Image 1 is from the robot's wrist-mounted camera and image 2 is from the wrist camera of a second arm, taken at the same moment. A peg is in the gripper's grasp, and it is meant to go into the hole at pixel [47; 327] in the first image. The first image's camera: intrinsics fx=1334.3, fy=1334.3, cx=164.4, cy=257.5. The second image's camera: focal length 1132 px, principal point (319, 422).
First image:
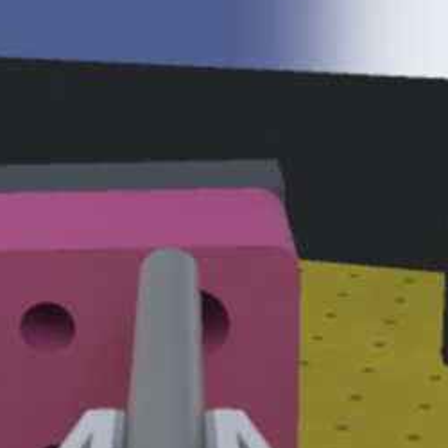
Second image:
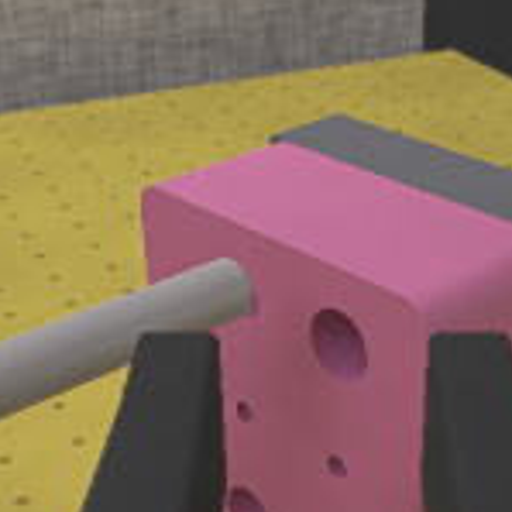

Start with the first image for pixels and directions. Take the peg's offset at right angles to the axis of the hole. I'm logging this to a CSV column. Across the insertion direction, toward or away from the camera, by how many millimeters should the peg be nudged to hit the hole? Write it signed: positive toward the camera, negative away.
-21
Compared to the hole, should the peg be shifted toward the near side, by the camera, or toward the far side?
Toward the far side, 21 mm.
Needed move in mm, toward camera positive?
-21 mm
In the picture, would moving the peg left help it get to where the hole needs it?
Yes
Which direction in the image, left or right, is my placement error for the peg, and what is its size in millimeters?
Right, 20 mm
